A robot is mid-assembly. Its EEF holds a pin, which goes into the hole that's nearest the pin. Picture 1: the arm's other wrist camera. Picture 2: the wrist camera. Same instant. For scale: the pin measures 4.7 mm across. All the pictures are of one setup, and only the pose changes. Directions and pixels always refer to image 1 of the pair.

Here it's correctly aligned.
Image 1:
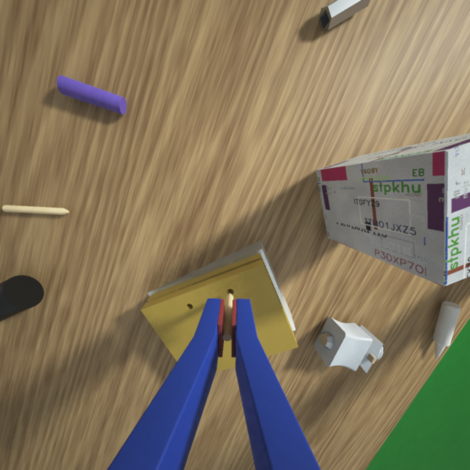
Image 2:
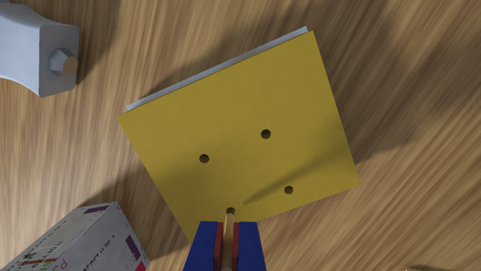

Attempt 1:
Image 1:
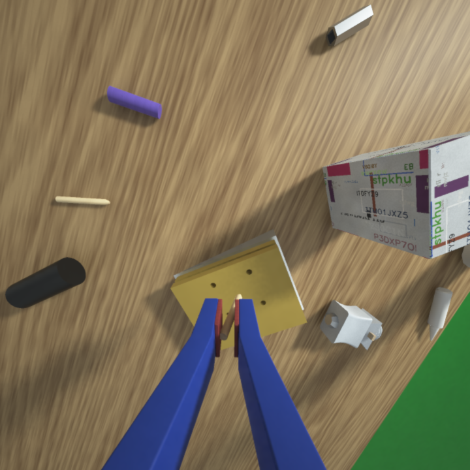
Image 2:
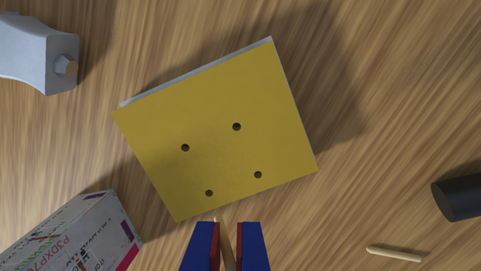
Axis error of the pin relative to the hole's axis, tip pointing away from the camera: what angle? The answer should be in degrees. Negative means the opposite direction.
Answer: 1
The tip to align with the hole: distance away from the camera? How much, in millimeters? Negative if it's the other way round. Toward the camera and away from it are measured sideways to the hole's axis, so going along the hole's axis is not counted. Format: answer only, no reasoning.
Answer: -3
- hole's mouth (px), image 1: (249, 272)
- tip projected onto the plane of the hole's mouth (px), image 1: (239, 275)
